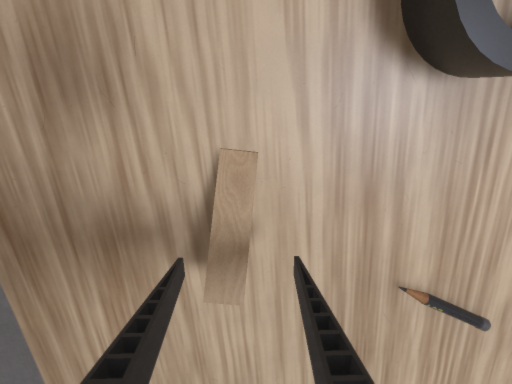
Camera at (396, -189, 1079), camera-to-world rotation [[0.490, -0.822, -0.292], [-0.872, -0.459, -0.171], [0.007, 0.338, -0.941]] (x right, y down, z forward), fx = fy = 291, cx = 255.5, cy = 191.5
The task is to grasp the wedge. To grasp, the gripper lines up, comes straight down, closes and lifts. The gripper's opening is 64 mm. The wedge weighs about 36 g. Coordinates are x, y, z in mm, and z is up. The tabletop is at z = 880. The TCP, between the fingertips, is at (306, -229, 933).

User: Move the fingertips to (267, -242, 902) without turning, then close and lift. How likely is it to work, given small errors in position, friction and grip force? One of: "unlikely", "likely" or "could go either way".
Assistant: could go either way

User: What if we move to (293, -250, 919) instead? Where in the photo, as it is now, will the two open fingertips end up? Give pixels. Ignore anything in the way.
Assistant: (209, 281) and (307, 280)

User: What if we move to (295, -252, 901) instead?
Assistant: (217, 264) and (307, 263)

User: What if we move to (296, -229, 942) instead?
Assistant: (173, 288) and (287, 287)

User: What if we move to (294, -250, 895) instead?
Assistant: (215, 259) and (302, 258)
